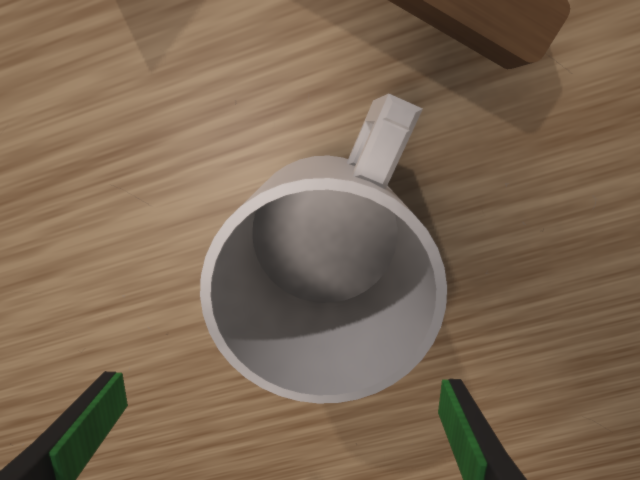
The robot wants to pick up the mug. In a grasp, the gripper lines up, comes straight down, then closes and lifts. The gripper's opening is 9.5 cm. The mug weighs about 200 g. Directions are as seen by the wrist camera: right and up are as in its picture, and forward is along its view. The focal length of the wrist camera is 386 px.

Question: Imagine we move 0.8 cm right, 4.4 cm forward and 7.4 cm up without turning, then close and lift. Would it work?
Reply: Yes

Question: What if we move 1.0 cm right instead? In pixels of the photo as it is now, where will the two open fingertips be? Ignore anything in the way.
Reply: (158, 388) and (472, 395)

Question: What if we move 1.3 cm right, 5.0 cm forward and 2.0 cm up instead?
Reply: (212, 299) and (432, 303)

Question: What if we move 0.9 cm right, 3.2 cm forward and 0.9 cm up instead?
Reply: (190, 334) and (437, 339)

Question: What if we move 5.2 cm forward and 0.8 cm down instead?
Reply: (185, 360) and (402, 365)
